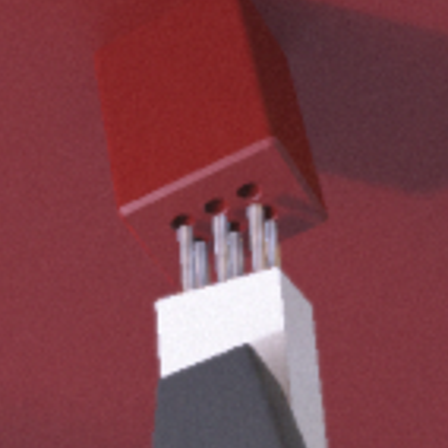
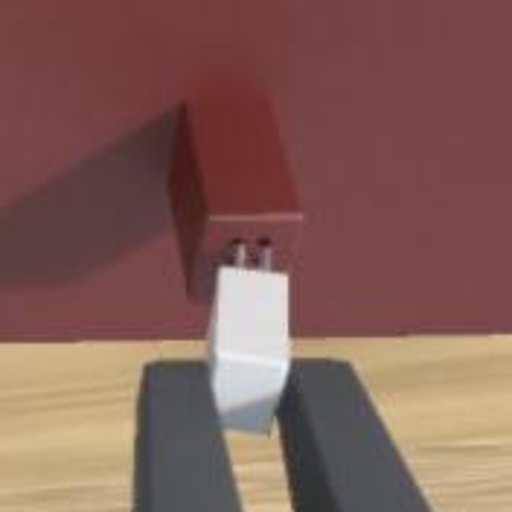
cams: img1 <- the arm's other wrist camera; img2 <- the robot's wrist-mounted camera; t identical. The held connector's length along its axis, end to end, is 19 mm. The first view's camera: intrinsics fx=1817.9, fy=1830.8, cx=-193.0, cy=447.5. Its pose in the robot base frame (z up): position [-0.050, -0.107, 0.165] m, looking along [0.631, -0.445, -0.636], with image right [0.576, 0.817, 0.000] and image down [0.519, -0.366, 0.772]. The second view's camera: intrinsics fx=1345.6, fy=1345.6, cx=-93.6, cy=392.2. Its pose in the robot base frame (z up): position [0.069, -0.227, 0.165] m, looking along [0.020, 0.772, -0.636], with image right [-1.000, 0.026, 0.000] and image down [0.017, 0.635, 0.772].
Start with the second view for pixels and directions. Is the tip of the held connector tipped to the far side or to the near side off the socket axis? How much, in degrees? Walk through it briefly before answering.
Tip at (247, 271)
10 mm back along its center line: (245, 334)
If it were straight, that would be at (265, 348)
The difference has a component of 15.4 px to the near side
At about 7.02 px/mm, that's 15.4 / 7.02 = 2.2 mm
Its back end leans asin(2.2 / 10) = 13° that way, so its tip points to the far side
So: 13° to the far side
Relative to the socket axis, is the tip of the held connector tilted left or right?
Right
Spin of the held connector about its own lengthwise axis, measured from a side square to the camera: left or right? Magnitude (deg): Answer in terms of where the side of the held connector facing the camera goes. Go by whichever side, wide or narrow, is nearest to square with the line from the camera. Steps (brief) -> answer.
Across its tip, its midline runs from (230, 269) to (264, 273)
Square to the camera, that would run from (230, 271) to (264, 271)
So it's rolled about 8° right
So: 8° right
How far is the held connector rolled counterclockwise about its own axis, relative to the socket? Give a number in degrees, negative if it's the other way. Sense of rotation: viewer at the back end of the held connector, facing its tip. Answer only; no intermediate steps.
-1
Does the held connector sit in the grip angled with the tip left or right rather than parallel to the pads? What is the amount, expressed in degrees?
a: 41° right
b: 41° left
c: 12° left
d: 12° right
d
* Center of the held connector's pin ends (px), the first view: (227, 227)
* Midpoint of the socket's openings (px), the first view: (223, 219)
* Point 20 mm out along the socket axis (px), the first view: (270, 441)
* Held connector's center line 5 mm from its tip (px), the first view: (232, 290)
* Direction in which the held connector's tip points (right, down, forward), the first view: [0.02, -0.91, 0.41]
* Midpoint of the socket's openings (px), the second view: (245, 263)
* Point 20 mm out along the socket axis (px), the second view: (281, 425)
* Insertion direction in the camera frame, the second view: [0.00, -0.77, 0.64]
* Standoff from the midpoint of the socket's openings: 1.0 mm
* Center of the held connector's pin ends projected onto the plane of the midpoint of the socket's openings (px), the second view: (245, 264)
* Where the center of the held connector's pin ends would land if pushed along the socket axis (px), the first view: (225, 217)
